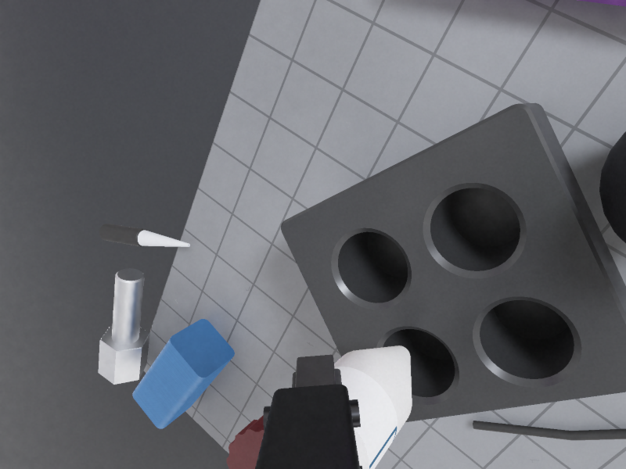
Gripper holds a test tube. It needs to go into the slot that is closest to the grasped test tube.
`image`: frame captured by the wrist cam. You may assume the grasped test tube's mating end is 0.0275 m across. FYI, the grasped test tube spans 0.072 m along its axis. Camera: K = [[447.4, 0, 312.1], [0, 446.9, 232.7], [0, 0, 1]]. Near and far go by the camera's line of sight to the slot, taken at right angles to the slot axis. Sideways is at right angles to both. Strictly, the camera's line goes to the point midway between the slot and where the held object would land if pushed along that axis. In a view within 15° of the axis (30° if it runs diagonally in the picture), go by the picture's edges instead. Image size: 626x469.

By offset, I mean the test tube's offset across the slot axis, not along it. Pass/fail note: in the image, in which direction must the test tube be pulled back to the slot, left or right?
Right
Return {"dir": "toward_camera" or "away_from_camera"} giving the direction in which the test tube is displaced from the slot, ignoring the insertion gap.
{"dir": "toward_camera"}
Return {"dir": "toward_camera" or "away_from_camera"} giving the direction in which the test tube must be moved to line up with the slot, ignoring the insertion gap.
{"dir": "away_from_camera"}
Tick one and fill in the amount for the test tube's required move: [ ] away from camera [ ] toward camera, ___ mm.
Away from camera, 5.8 mm
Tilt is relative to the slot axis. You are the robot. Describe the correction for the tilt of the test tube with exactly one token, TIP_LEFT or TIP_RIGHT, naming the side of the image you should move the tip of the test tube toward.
TIP_LEFT
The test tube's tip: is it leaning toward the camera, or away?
toward
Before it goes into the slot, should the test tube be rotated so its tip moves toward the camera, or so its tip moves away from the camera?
It should be rotated so its tip moves away from the camera.
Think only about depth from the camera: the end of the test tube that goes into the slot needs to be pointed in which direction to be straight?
Away from the camera
